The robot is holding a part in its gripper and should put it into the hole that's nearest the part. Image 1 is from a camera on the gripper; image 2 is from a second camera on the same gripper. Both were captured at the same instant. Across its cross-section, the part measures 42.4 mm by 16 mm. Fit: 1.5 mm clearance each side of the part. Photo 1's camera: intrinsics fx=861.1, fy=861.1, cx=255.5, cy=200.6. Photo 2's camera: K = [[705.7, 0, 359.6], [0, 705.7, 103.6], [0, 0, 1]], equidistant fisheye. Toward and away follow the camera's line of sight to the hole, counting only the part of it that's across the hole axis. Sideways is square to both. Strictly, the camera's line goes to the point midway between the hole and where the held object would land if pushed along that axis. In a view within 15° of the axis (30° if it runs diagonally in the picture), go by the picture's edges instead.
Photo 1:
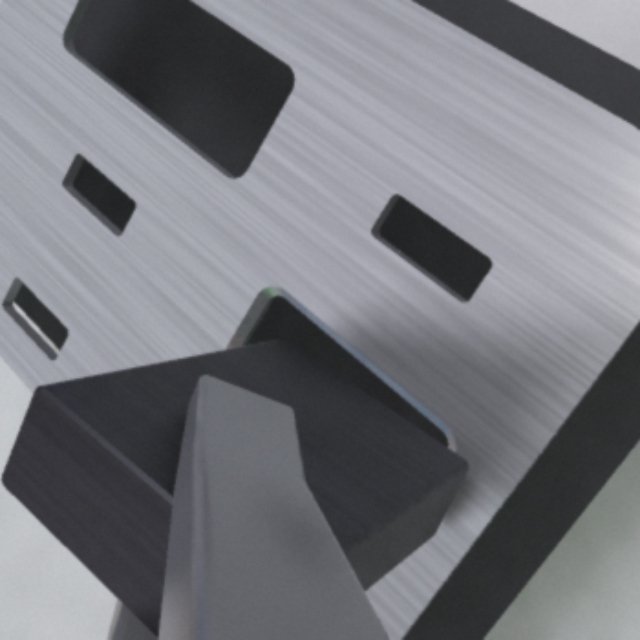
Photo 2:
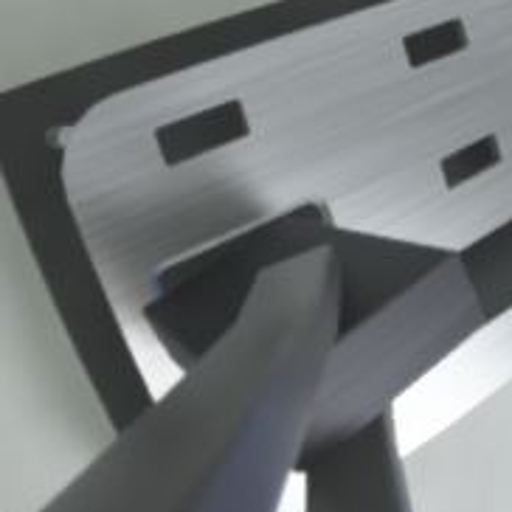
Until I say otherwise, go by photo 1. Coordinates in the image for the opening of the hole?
(329, 400)
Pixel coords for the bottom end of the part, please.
(352, 432)
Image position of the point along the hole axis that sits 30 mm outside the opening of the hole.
(244, 430)
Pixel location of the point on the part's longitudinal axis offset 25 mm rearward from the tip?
(283, 461)
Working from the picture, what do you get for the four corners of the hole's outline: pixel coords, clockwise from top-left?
(270, 290), (451, 443), (395, 522), (226, 364)
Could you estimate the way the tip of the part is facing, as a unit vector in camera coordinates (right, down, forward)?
[0.54, 0.04, 0.84]
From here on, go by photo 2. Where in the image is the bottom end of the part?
(231, 288)
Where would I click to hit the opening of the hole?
(254, 271)
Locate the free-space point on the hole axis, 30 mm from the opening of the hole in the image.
(311, 294)
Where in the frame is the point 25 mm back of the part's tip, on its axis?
(276, 311)
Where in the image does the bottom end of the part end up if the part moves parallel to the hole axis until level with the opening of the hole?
(225, 285)
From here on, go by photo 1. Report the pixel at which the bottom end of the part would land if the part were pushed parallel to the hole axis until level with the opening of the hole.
(362, 428)
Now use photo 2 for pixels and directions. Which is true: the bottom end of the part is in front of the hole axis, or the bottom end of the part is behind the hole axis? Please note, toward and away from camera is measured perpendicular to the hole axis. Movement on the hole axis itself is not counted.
In front
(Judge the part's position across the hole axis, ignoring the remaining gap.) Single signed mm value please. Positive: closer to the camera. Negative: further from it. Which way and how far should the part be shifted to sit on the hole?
-5.2
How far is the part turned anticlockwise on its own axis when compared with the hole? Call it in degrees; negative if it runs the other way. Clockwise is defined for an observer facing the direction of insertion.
8
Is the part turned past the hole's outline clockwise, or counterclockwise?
counterclockwise
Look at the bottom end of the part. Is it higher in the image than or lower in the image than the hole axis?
Lower
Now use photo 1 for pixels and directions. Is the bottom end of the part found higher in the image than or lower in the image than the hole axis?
Lower
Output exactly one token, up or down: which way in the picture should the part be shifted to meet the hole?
up
